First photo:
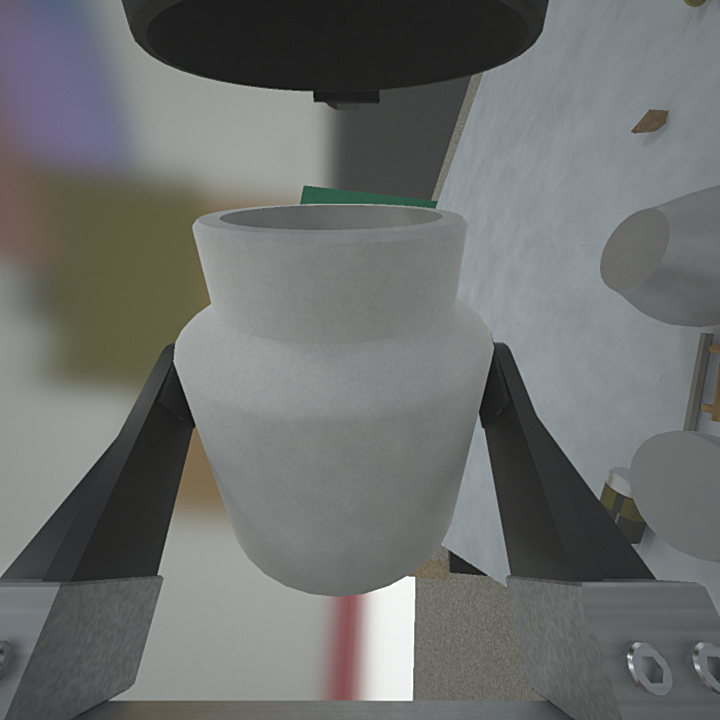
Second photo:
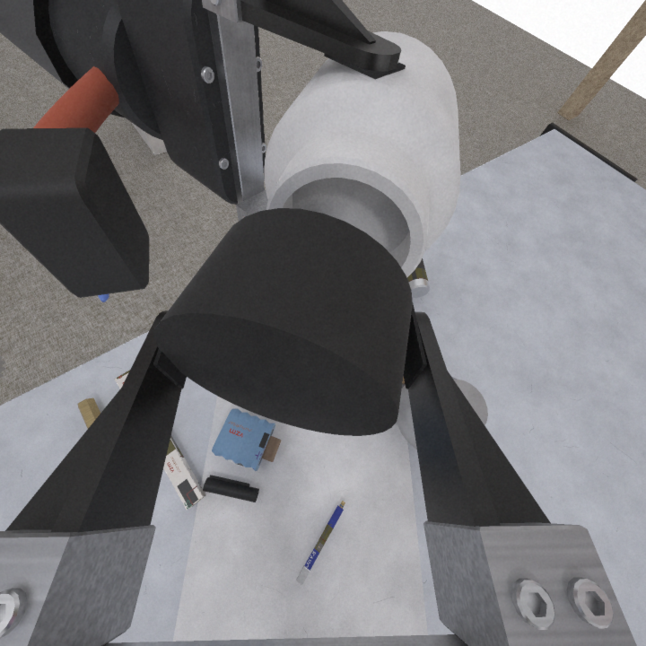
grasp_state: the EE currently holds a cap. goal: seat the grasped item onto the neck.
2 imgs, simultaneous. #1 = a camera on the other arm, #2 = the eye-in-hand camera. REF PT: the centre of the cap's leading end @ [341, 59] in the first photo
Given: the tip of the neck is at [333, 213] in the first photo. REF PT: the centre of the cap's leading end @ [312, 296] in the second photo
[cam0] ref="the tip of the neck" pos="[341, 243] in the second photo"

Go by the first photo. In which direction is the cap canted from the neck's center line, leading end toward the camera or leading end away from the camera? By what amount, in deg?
2° away
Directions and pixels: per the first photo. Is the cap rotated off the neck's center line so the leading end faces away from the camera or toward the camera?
away
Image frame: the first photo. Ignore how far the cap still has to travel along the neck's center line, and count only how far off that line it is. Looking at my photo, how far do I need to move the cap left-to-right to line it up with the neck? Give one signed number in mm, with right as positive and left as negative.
-2 mm
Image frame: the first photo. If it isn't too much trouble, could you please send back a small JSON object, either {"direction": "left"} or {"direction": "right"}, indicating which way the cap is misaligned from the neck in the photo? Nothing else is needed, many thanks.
{"direction": "right"}
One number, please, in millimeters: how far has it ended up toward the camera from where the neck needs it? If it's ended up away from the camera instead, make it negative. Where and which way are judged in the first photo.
+4 mm
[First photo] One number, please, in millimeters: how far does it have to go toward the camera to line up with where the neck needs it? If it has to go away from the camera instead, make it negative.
-4 mm
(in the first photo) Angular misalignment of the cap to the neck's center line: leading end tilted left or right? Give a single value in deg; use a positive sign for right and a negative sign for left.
1
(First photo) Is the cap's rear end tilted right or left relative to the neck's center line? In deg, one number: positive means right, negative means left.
-1
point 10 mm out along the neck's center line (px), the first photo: [331, 154]
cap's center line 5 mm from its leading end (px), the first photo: [339, 13]
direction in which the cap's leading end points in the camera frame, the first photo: [0.02, 0.84, 0.54]
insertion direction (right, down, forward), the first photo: [0.00, 0.86, 0.51]
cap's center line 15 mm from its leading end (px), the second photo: [295, 338]
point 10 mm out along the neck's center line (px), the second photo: [335, 264]
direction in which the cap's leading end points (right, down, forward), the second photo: [0.27, -0.79, 0.55]
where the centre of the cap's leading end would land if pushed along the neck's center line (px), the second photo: [329, 246]
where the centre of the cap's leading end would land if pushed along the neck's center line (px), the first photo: [345, 215]
